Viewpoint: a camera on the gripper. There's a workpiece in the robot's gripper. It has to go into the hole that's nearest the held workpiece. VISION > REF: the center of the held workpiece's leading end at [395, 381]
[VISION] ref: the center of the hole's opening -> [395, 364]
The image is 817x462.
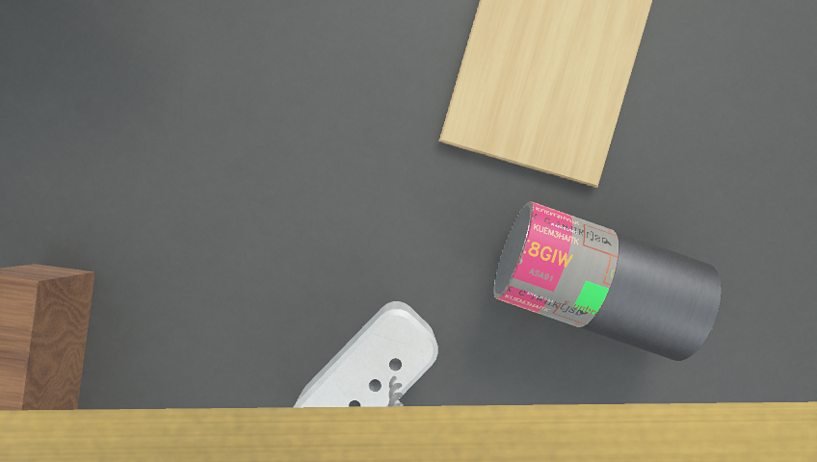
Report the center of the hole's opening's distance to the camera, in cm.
19.7 cm
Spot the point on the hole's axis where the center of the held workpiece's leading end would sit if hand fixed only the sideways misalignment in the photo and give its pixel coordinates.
[395, 381]
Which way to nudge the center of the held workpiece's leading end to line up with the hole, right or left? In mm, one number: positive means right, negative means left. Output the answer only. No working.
0
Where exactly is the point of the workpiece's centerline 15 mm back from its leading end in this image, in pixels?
[395, 397]
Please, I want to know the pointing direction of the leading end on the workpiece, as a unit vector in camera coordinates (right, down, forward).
[-0.02, -0.02, 1.00]
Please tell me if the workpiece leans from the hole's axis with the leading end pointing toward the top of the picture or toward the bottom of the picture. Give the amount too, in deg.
0°
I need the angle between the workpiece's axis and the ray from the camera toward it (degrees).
15
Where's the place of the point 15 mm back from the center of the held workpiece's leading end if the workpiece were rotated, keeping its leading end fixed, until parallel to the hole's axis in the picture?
[395, 397]
